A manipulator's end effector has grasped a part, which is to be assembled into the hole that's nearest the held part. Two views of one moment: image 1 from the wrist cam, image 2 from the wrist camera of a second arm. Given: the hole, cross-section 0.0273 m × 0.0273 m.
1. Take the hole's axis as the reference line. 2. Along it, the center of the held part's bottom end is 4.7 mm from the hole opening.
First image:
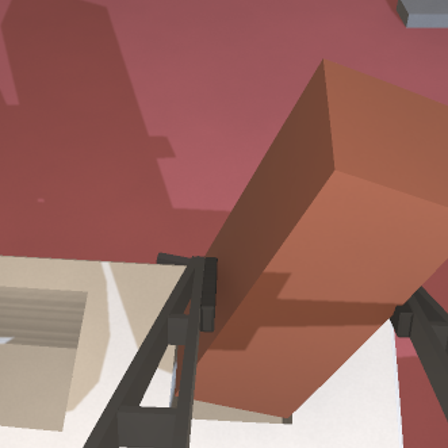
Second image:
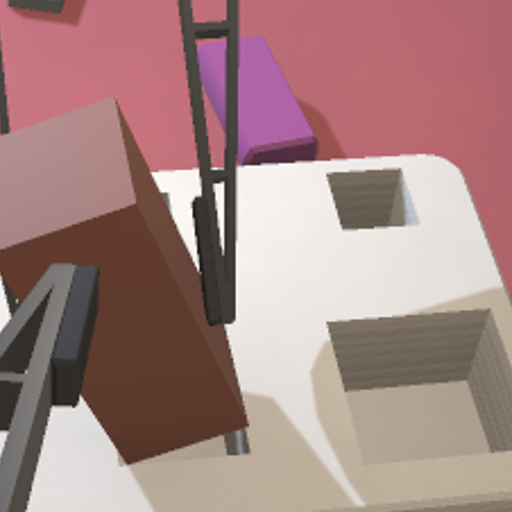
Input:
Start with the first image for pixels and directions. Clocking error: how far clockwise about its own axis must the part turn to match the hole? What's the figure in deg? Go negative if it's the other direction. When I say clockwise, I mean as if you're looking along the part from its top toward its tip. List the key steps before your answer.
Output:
Across its tip, its midline runs from (178, 343) to (286, 367)
Matched to the hole, that would run from (178, 341) to (286, 368)
So it's rolled about 2° counterclockwise
Final answer: +2
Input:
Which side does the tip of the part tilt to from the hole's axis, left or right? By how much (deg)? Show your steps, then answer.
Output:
Tip at (233, 355)
50 mm back along its center line: (338, 219)
If it were straight, that would be at (242, 202)
The difference has a component of 97.9 px right
At about 5.74 px/mm, that's 97.9 / 5.74 = 17.1 mm
Its top leans asin(17.1 / 50) = 20° that way, so its tip points left
Final answer: left, 20 degrees
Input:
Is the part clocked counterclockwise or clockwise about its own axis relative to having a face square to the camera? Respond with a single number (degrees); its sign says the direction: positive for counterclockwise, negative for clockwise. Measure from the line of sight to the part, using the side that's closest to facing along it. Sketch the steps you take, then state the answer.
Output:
Across its tip, its midline runs from (178, 343) to (286, 367)
Square to the camera, that would run from (187, 319) to (279, 391)
So it's rolled about 31° counterclockwise
Final answer: +31
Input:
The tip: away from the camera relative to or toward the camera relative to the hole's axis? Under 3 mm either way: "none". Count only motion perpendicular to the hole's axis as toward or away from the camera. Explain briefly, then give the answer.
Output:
The first image: tip at (233, 355), hole at (232, 368)
The second image: tip at (177, 394), hole at (176, 406)
Let g be the gap along the axis, d the offset away from the first image's camera, and s the offset to the right in the first image
s ≈ 0.0 mm
In the first image it looks 2.7 mm out along the axis: 0.51 g + 0.86 d = 2.7
In the second image it looks 2.4 mm out along the axis: 0.59 g - 0.79 d - 0.16 s = 2.4
Solving: g = 4.6 mm, d = 0.4 mm
Final answer: none
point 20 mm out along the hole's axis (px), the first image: (235, 318)
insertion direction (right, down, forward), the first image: [-0.03, 0.62, 0.79]
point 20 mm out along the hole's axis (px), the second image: (180, 347)
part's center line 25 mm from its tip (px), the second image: (139, 327)
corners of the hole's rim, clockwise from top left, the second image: (104, 360), (229, 349), (250, 453), (118, 466)
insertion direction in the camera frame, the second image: [-0.06, 0.65, 0.76]
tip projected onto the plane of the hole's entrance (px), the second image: (176, 407)
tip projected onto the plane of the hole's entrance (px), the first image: (233, 366)
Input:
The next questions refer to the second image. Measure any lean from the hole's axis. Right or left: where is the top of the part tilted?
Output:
left
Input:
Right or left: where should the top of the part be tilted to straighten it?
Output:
right
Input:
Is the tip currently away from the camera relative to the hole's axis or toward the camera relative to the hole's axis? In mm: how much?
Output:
toward, 0.4 mm
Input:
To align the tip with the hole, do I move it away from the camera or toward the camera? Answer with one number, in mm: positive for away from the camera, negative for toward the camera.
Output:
+0.4
